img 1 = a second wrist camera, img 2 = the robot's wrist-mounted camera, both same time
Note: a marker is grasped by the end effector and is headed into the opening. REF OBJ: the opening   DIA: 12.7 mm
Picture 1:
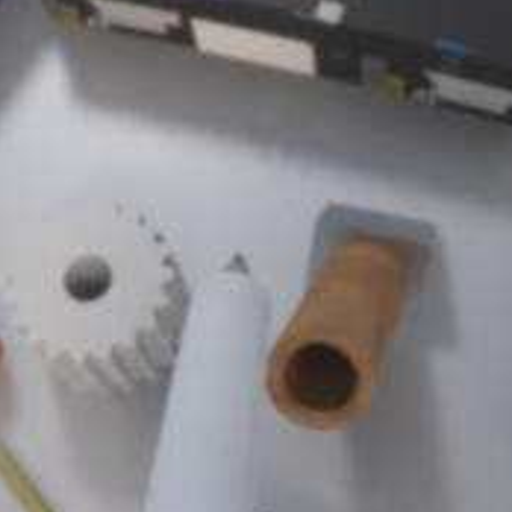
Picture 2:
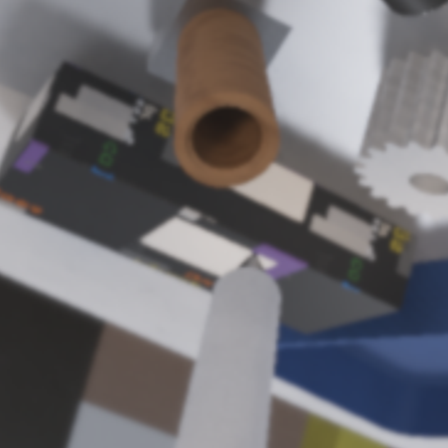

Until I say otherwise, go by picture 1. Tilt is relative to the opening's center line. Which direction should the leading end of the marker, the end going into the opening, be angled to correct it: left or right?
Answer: right
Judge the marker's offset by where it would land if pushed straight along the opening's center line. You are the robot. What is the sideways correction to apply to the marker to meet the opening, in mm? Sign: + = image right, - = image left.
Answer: +12 mm
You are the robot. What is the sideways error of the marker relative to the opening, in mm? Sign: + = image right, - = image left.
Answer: -12 mm
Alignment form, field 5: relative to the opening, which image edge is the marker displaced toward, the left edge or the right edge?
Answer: Left edge
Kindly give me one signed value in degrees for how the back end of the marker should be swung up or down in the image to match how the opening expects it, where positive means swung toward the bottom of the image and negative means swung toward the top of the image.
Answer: -6.3°
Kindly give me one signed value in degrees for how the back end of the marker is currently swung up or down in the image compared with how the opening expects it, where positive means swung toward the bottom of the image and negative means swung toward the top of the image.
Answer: +6.3°
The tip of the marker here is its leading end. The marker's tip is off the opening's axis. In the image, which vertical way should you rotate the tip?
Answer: Down
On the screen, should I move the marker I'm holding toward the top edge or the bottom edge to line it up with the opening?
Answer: bottom
